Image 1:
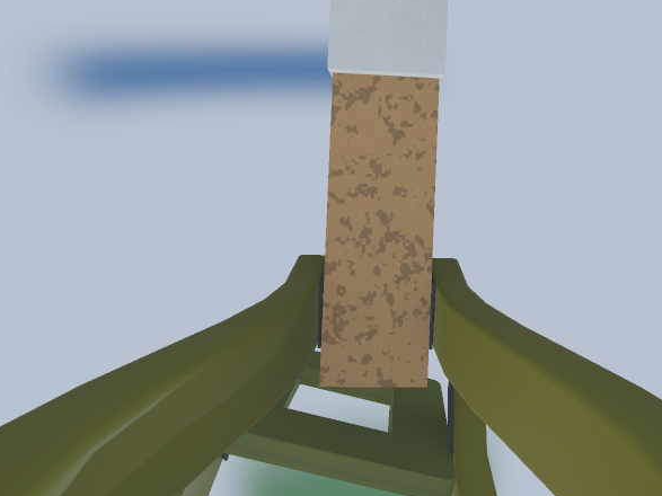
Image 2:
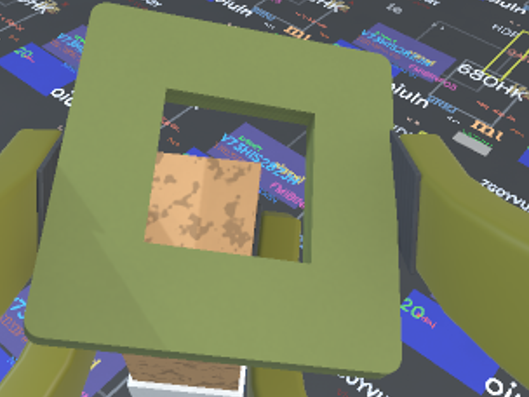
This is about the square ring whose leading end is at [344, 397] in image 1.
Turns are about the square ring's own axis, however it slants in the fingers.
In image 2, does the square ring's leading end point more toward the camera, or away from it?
Away

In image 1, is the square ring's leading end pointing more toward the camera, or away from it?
Toward

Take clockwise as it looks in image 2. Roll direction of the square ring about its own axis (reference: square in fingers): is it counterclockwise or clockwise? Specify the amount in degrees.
Clockwise, 3°

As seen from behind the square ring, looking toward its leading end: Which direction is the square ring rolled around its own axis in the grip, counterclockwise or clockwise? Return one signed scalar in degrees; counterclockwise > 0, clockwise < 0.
-3
